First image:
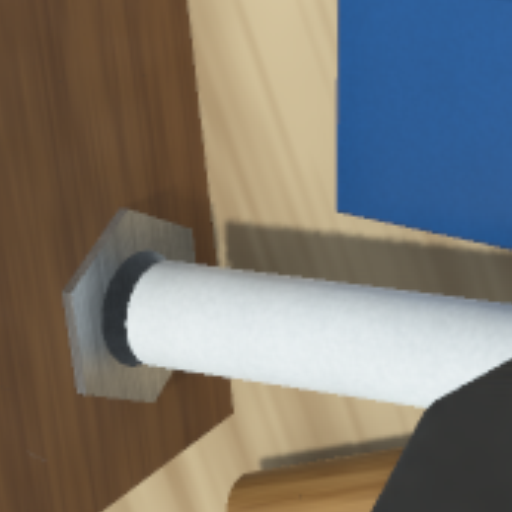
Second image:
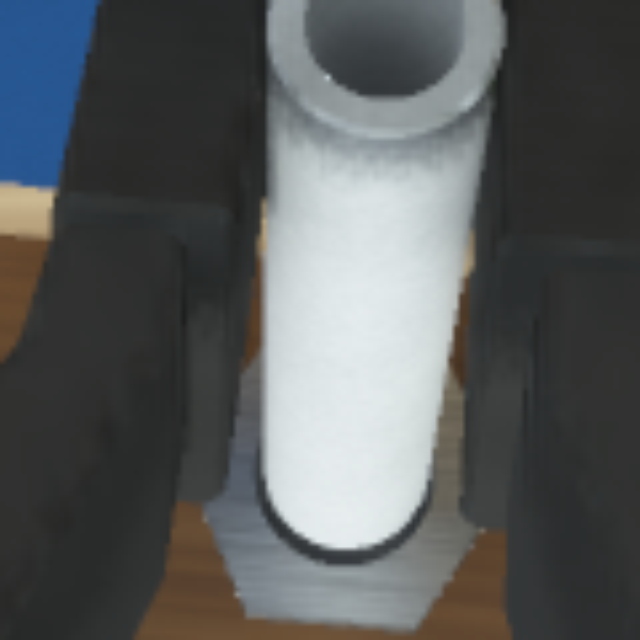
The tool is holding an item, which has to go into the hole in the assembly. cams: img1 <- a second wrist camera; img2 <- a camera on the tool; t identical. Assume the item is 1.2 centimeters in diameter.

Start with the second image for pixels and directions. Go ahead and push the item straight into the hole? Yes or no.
Yes. It's lined up and straight, so guide it straight in.

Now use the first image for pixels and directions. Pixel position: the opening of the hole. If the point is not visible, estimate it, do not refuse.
(141, 308)

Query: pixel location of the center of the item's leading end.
(161, 312)

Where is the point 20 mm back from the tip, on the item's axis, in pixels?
(313, 334)

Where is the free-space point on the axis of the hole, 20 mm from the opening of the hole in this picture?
(291, 329)

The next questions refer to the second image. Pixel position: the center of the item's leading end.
(346, 463)

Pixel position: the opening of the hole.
(345, 471)

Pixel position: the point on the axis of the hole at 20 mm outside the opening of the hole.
(353, 381)

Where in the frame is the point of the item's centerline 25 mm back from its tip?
(357, 344)

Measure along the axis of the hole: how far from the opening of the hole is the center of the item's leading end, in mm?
3.0 mm

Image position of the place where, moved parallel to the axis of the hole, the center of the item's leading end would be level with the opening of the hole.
(345, 475)

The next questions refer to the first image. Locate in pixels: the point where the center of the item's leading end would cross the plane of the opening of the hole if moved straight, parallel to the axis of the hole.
(140, 309)
